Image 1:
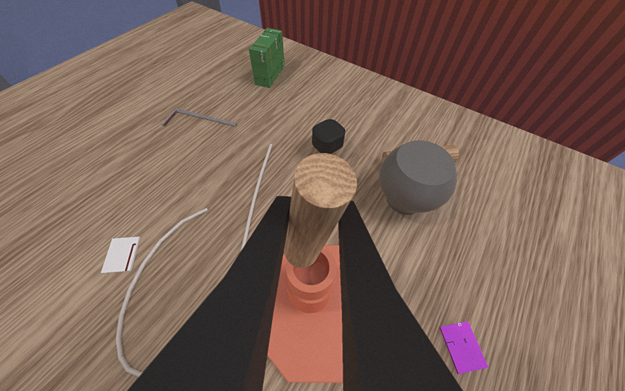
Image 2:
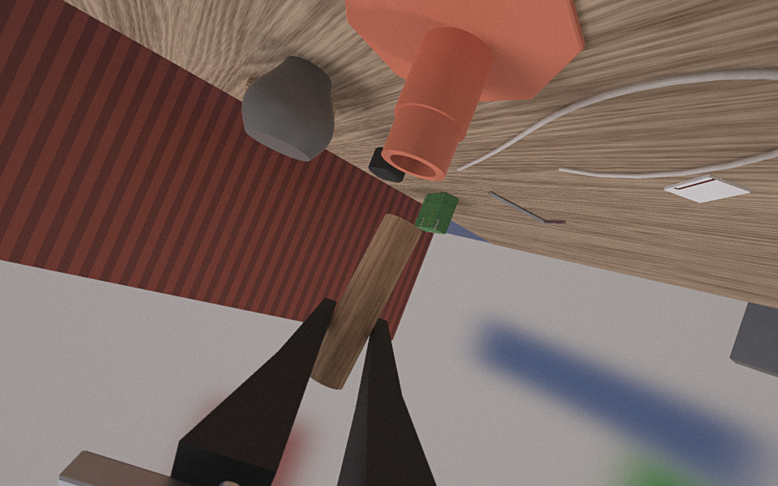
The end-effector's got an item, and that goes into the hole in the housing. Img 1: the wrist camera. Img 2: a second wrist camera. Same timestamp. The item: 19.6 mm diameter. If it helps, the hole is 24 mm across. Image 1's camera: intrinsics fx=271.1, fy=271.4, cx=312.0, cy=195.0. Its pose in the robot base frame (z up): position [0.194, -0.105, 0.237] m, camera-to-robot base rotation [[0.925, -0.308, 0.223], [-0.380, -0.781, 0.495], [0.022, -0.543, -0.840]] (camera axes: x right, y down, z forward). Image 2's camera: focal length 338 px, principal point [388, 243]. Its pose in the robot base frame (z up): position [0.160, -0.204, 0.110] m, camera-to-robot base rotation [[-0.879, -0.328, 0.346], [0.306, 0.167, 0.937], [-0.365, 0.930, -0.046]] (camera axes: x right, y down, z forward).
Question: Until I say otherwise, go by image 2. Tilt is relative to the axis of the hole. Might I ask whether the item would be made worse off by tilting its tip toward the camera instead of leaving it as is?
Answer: No
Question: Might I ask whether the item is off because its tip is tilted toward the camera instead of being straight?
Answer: No
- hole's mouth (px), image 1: [311, 266]
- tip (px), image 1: [301, 250]
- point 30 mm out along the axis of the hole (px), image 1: [312, 249]
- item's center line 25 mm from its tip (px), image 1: [306, 236]
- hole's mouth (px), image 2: [412, 166]
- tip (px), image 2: [403, 224]
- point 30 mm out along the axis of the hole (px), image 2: [390, 223]
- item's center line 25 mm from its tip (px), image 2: [379, 270]
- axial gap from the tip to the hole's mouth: 27.9 mm
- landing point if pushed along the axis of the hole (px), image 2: [424, 171]
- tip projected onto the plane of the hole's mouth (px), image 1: [302, 266]
